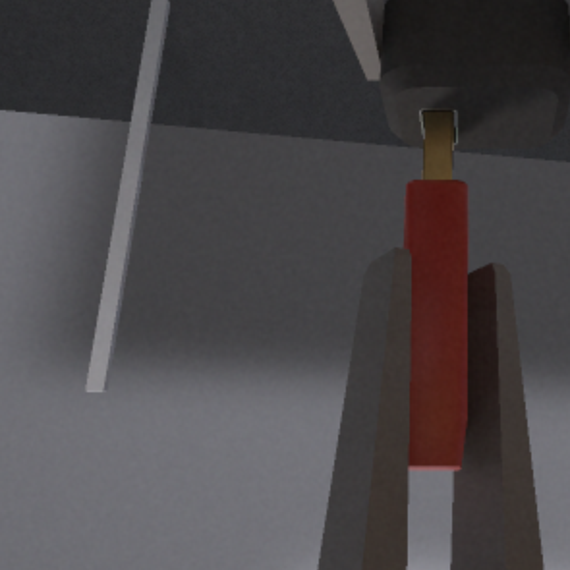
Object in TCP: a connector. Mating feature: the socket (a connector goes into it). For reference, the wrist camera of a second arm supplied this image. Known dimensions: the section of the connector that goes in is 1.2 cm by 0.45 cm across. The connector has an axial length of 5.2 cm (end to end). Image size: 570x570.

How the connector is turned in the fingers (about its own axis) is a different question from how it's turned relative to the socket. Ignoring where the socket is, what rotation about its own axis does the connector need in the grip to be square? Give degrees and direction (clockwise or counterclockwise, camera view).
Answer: 28° clockwise
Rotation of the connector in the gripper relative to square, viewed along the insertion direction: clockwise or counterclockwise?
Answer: Counterclockwise
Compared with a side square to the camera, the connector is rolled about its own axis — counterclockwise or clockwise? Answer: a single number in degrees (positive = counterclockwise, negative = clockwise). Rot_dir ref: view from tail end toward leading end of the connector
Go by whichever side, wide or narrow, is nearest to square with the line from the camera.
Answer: 1
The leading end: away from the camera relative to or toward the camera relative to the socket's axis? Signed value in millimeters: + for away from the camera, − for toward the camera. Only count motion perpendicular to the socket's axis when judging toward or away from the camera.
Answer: -0.4
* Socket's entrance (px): [439, 127]
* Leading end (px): [439, 127]
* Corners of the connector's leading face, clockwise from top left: [424, 110], [453, 110], [452, 142], [426, 142]
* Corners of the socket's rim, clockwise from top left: [420, 109], [454, 109], [456, 143], [425, 143]
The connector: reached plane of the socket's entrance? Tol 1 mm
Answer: Yes
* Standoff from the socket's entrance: 0.1 mm
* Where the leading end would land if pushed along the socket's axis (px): [439, 126]
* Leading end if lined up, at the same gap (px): [439, 128]
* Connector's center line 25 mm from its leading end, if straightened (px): [435, 276]
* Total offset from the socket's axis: 0.4 mm
